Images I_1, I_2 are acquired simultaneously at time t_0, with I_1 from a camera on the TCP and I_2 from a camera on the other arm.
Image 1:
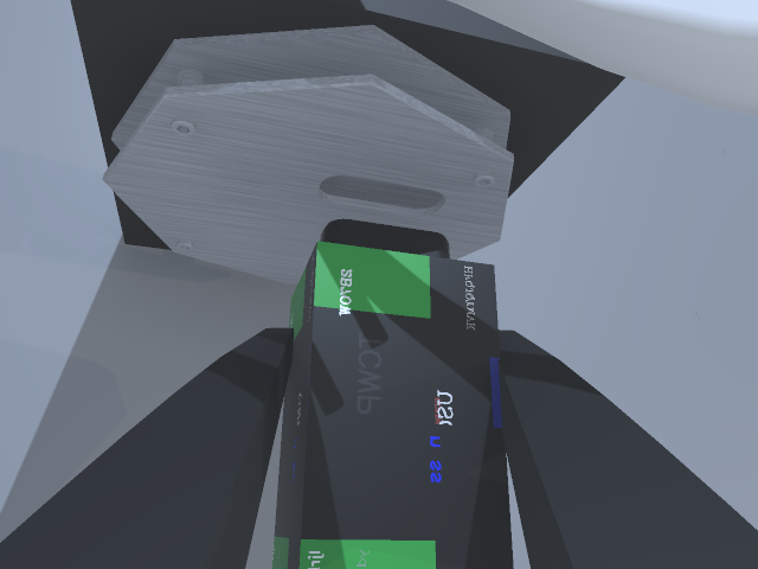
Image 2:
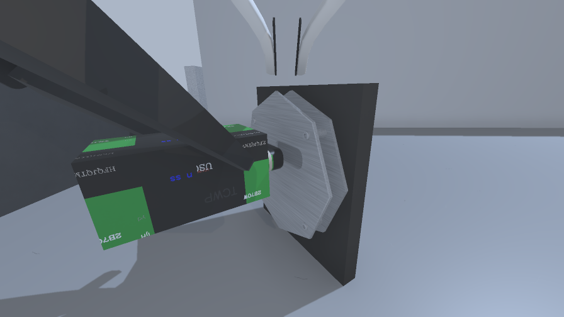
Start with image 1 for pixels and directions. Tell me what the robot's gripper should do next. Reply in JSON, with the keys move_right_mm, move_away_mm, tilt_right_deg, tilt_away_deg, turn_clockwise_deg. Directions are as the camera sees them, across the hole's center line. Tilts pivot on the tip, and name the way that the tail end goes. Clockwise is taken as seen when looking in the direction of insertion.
{"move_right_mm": -0.9, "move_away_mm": 2.7, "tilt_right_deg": 0, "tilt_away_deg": 0, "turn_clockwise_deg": 0}
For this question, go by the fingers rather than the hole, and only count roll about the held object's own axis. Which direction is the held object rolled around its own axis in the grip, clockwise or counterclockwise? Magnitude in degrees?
17° clockwise
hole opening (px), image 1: (382, 196)
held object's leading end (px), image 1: (385, 236)
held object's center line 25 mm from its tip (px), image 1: (384, 341)
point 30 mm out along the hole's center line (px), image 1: (380, 314)
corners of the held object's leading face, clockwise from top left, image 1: (330, 216), (451, 234), (434, 254), (320, 238)
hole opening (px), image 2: (287, 154)
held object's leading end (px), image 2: (270, 153)
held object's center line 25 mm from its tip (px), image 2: (230, 161)
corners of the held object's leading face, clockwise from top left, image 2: (259, 139), (283, 149), (283, 169), (260, 156)
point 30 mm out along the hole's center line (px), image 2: (242, 164)
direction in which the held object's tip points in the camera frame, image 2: [0.84, -0.19, 0.50]
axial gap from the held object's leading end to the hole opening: 12.0 mm
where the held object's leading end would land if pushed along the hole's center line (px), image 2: (287, 150)
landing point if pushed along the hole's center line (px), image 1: (385, 191)
